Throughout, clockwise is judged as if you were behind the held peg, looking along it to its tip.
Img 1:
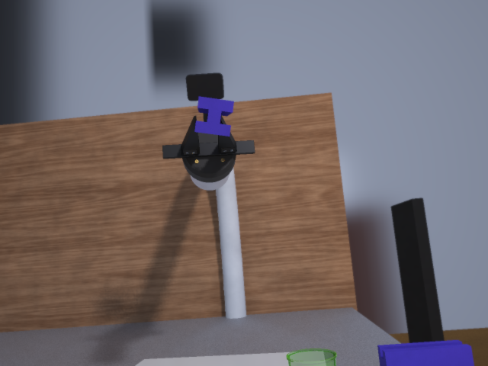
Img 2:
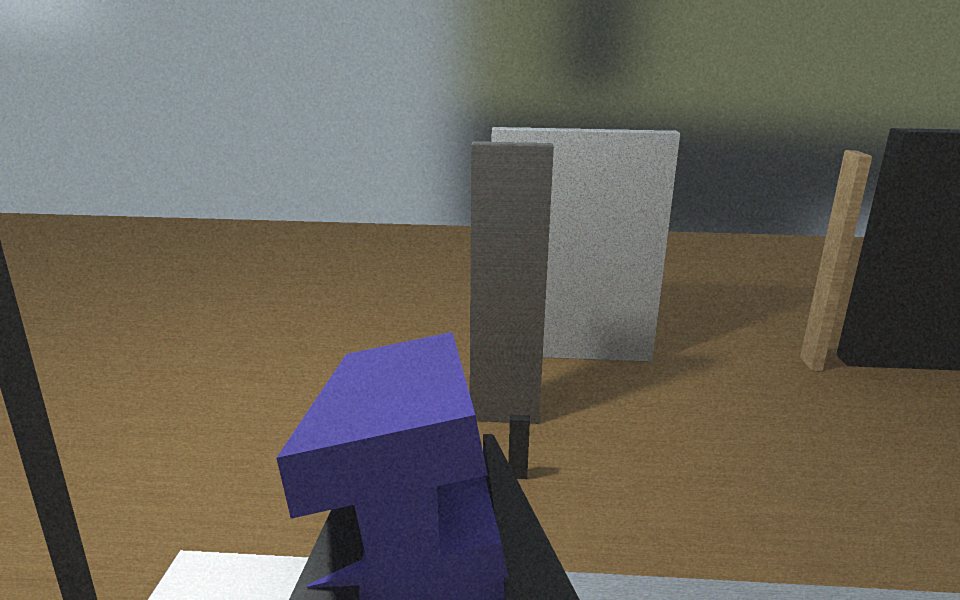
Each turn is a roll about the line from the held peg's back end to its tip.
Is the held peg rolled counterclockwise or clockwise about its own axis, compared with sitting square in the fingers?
counterclockwise
